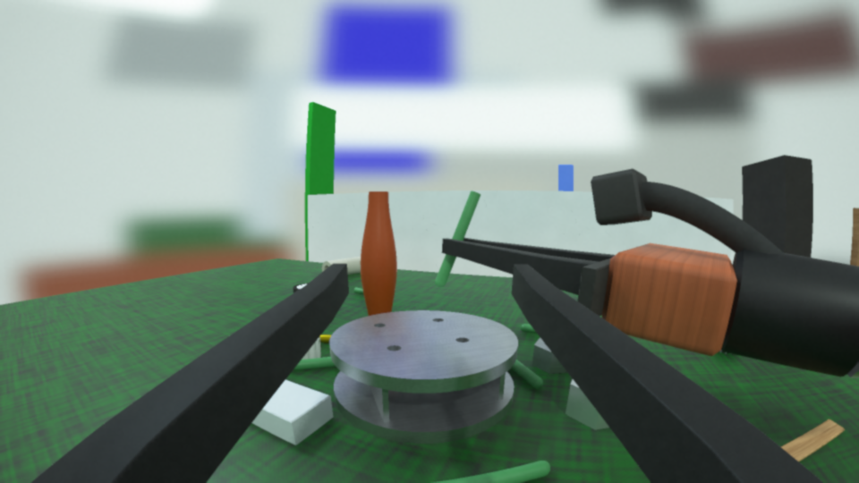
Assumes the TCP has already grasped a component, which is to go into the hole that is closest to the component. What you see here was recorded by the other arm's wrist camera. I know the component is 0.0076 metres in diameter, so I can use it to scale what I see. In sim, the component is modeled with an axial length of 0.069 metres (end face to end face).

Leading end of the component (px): (438, 287)
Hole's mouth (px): (438, 320)
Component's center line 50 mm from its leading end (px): (465, 218)
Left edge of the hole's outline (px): (432, 319)
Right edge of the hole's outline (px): (443, 320)
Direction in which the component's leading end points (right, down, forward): [-0.37, 0.93, 0.00]
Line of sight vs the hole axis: 72°
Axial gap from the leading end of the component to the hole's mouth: 24 mm
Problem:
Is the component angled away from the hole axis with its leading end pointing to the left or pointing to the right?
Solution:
Left
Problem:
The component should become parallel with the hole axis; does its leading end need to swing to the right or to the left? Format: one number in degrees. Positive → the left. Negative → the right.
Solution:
-21
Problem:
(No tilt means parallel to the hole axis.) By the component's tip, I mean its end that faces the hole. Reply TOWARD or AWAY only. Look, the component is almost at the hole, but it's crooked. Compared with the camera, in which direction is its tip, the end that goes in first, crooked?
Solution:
TOWARD
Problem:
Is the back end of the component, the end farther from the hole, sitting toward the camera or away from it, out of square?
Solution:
Away from it
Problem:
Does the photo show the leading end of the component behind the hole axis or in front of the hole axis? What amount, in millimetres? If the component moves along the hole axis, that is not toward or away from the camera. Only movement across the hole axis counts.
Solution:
Hard to tell from this view: probably between 5 mm in front and 5 mm behind. I'd look again from closer, or from another side.
